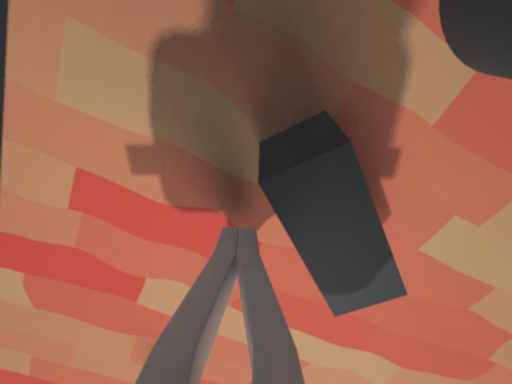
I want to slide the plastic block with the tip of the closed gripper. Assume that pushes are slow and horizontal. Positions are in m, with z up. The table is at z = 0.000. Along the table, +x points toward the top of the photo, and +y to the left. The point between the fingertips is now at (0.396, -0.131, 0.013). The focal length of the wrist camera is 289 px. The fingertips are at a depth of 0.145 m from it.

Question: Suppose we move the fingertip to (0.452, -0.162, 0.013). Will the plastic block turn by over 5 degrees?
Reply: Yes

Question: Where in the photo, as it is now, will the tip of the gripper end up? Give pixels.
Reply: (311, 132)

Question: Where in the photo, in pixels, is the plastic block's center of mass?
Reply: (330, 215)

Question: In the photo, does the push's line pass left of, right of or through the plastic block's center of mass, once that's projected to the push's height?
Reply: Left of it
